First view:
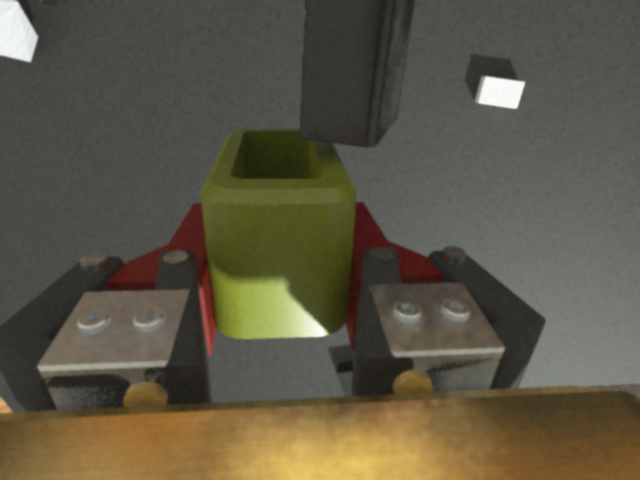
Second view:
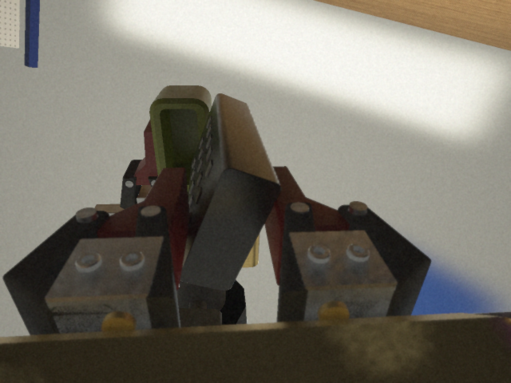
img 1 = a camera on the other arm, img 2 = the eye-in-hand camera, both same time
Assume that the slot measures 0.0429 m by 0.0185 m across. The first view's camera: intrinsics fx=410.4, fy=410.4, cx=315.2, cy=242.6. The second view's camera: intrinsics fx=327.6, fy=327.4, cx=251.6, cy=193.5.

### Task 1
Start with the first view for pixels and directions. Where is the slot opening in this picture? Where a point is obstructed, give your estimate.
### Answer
(277, 150)

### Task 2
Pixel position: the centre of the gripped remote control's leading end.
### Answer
(355, 126)

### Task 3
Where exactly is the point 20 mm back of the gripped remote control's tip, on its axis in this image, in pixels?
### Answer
(364, 39)

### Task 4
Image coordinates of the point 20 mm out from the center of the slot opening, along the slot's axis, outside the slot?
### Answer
(275, 58)

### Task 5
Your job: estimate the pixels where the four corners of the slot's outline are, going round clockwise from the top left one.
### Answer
(244, 130), (309, 131), (325, 178), (228, 179)

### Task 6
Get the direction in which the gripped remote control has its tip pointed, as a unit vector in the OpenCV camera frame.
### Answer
[-0.06, 0.89, 0.45]

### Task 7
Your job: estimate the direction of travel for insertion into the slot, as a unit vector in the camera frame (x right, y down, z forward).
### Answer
[-0.02, 0.89, 0.46]

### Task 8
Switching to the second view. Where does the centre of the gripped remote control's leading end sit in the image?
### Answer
(219, 136)

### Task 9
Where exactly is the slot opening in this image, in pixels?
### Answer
(181, 149)

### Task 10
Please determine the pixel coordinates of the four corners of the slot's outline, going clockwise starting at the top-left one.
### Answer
(158, 109), (196, 108), (201, 184), (168, 185)

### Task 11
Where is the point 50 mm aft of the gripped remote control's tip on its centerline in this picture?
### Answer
(222, 182)

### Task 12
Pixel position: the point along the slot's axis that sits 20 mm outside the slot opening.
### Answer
(177, 165)

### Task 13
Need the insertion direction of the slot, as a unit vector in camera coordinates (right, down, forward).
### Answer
[-0.08, -0.50, 0.86]

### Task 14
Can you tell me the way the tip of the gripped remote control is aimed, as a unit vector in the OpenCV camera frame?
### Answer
[-0.11, -0.50, 0.86]

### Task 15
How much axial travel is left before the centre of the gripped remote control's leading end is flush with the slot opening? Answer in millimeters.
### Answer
4.1 mm

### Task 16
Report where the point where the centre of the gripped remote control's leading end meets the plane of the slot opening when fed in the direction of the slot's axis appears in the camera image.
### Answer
(219, 134)

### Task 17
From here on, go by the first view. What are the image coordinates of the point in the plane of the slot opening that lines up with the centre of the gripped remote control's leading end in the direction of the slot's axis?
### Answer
(354, 142)

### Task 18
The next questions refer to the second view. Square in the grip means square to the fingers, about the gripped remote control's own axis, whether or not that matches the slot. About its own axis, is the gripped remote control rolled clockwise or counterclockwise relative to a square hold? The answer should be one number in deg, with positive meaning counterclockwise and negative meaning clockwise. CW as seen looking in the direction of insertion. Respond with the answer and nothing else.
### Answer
-22

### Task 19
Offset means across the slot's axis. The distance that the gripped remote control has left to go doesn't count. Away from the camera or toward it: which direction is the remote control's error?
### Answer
Toward the camera.

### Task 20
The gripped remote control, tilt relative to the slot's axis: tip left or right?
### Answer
Left

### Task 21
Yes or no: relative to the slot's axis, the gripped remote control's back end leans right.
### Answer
Yes

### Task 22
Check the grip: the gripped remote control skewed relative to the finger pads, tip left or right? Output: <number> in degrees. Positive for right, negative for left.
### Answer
-2

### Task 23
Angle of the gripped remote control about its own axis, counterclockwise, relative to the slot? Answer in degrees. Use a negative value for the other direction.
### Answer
-22

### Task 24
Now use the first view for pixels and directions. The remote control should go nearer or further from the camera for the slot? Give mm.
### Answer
Nearer, 10.2 mm.

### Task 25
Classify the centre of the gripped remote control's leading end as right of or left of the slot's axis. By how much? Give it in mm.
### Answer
Right, 19.1 mm

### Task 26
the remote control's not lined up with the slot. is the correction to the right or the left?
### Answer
to the left
